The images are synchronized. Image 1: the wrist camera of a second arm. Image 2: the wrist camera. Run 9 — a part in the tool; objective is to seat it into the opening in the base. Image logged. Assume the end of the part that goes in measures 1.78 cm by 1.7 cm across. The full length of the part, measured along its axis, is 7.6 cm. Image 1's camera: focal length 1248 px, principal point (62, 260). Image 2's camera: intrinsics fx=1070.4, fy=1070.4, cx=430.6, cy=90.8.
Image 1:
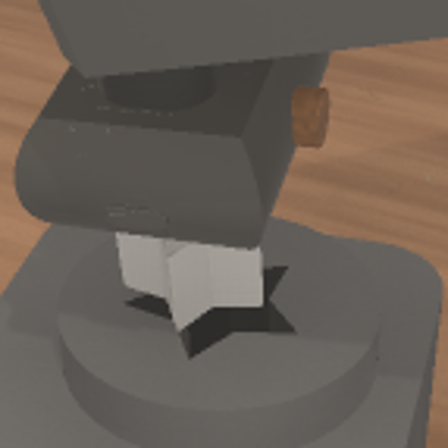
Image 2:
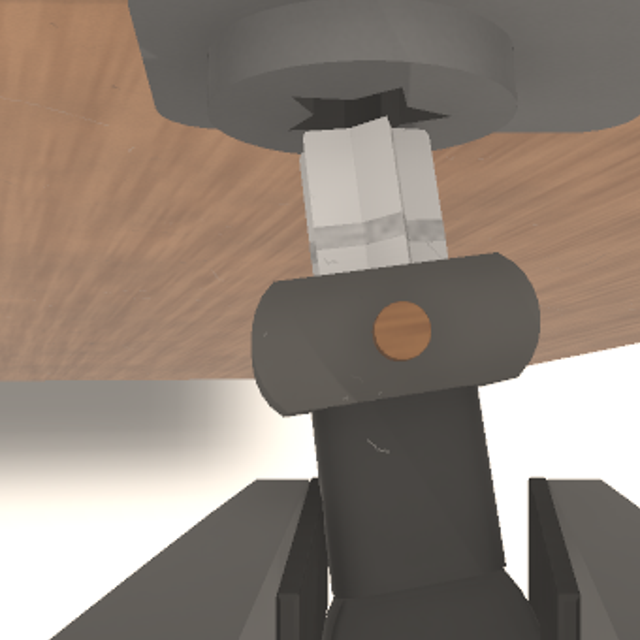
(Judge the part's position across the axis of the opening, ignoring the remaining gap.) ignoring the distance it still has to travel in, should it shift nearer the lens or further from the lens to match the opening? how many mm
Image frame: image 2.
nearer the lens, 2 mm
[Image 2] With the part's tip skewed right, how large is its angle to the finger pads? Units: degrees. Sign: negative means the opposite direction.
-9
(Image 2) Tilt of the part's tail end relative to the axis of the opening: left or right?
right
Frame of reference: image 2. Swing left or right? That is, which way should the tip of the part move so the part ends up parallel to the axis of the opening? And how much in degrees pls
7° right
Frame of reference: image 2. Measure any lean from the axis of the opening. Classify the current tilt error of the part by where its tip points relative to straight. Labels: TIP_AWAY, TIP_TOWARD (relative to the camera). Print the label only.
TIP_TOWARD
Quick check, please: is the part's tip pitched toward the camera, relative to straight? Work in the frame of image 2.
Yes
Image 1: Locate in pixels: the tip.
(199, 281)
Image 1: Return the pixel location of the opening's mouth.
(216, 300)
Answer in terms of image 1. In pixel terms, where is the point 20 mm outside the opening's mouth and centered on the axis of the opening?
(213, 163)
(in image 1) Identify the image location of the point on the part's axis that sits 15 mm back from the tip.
(189, 187)
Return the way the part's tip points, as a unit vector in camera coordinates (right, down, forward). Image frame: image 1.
[0.15, 0.74, 0.66]
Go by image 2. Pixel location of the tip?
(358, 136)
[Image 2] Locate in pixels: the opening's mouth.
(363, 115)
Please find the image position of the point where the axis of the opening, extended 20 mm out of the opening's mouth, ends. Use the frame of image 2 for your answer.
(366, 269)
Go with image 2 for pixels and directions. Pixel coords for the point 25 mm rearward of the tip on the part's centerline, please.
(384, 329)
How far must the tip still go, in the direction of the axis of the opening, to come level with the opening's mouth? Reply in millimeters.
2 mm
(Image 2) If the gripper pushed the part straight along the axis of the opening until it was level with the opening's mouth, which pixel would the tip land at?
(357, 120)
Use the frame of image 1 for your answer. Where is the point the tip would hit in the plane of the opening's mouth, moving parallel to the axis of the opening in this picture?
(199, 295)
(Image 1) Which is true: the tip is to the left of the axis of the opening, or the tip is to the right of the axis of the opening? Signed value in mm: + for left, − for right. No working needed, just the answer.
2
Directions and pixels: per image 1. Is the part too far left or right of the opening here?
left
